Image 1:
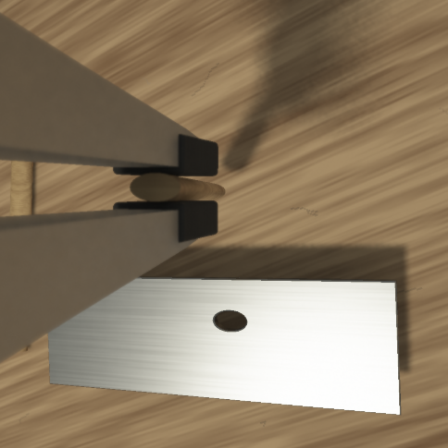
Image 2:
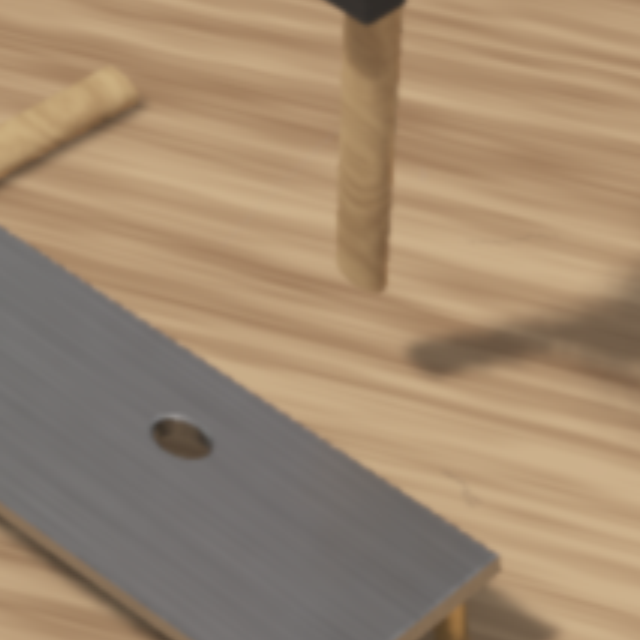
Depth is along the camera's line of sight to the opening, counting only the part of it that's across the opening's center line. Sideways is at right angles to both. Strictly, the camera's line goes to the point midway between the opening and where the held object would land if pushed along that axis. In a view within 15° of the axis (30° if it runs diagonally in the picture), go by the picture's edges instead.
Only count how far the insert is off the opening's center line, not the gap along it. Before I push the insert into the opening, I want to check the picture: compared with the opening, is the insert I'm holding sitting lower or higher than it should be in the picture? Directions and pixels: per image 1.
higher
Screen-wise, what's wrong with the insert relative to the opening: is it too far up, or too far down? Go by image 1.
It's too far up on the screen.
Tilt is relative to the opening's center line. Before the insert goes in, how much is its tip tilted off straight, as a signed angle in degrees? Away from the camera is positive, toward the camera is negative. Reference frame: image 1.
+10°
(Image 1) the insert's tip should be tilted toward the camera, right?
yes
